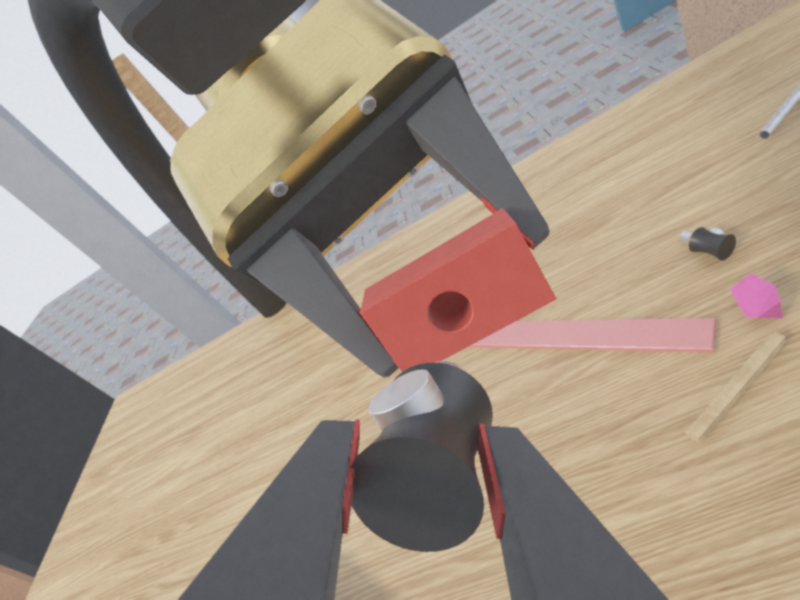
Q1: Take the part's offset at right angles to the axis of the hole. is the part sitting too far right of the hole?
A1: no
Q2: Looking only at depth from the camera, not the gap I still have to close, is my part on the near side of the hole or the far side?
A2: It's on the far side.
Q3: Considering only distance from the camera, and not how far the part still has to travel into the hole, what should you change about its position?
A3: Move it closer to the camera
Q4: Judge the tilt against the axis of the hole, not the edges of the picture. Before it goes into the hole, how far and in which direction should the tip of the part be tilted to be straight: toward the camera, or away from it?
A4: 4° toward the camera
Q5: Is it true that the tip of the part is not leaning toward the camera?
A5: Yes
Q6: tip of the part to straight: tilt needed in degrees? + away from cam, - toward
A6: -4°
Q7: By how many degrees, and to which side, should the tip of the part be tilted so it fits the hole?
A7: 12° to the left
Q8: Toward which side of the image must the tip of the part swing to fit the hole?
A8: Left
